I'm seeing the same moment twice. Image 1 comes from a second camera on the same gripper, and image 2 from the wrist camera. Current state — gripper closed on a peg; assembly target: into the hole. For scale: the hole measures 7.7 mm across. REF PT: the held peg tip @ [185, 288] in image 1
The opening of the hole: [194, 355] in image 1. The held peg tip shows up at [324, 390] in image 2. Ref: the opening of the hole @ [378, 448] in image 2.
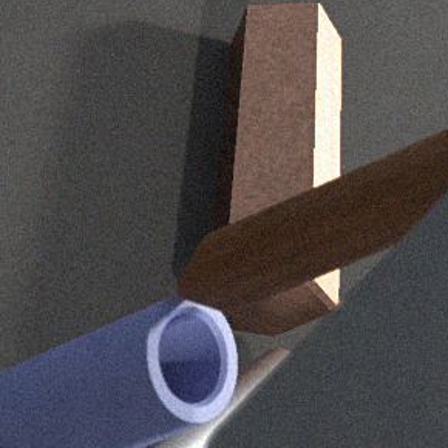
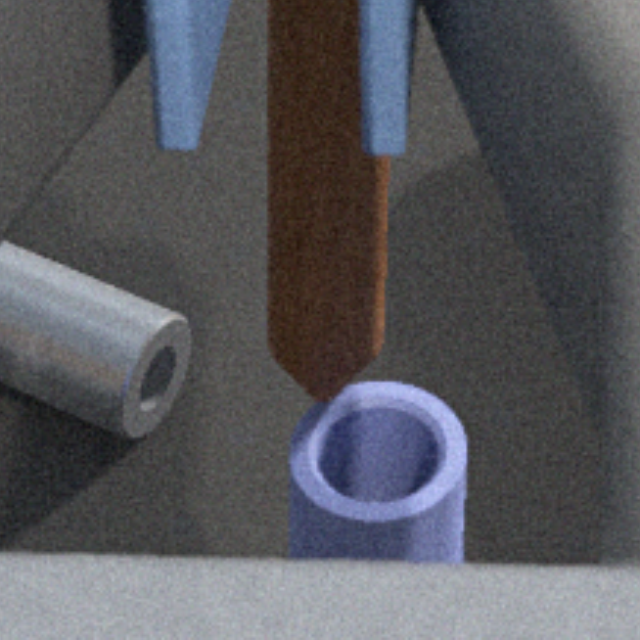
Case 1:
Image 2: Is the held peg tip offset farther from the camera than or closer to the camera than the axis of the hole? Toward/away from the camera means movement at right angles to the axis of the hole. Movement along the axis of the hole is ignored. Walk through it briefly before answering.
Image 2: tip at [324, 390], hole at [378, 448]
Image 1: tip at [185, 288], hole at [194, 355]
Let g be the gap along the axis, d the offset away from image 2's camera, and s the offset to the right in image 2
s ≈ -3.5 mm
In image 2 it looks 3.4 mm out along the axis: 0.7 g + 0.72 d + 0.01 s = 3.4
In image 1 it looks -5.8 mm across the axis (down is positive): -0.7 d + 0.71 s = -5.8
Solving: g = 0.0 mm, d = 4.7 mm
Answer: farther
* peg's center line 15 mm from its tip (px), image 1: [323, 229]
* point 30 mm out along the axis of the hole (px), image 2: [388, 45]
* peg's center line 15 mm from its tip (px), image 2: [327, 201]
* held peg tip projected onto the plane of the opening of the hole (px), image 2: [324, 392]
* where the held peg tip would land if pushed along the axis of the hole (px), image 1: [183, 289]
